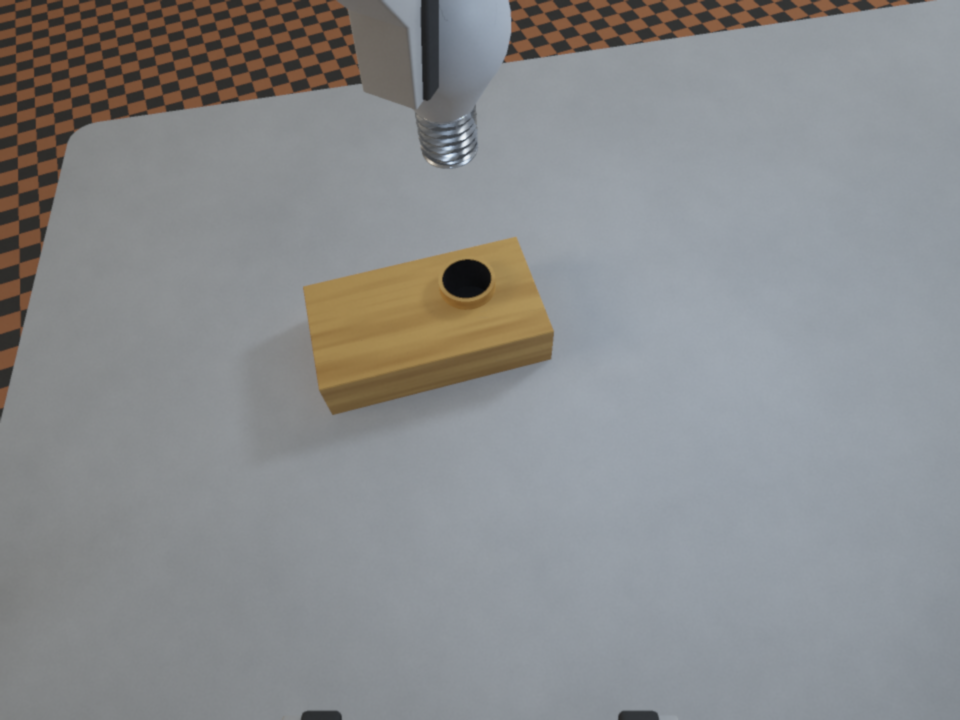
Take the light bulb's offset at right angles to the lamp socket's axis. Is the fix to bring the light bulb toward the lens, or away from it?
Away from the lens, 1.3 mm.
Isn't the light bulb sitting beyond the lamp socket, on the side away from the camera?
No
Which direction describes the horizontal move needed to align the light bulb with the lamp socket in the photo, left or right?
Right
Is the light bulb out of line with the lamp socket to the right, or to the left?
left
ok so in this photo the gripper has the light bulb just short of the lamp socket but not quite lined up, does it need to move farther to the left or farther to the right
farther to the right
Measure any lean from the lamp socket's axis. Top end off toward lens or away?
toward
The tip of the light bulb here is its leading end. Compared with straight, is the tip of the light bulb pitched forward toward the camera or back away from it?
The tip is pitched back away from the camera.
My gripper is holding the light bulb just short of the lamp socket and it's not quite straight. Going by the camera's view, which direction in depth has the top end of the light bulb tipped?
Toward the camera
